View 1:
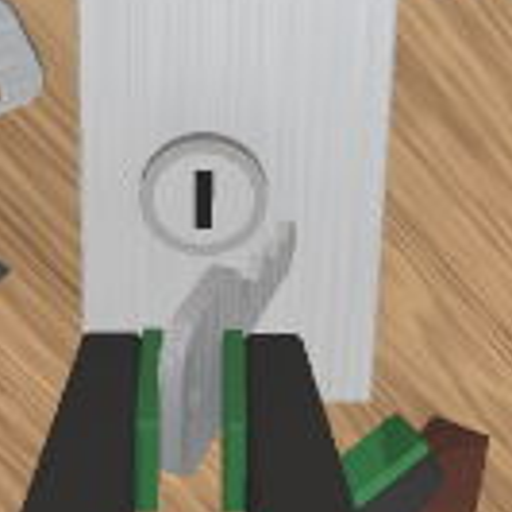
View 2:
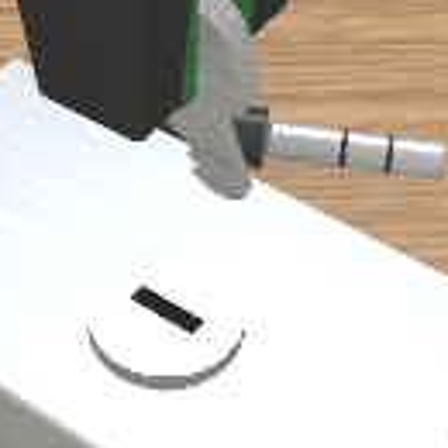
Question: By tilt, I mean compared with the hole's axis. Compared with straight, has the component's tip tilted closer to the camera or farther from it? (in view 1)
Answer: Farther from the camera.
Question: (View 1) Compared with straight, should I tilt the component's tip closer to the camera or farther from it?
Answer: Closer to the camera.
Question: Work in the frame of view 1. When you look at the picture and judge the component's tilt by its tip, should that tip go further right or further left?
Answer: The tip should go further left.
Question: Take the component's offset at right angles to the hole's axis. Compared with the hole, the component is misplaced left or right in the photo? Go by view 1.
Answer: Right
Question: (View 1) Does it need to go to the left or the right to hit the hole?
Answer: left
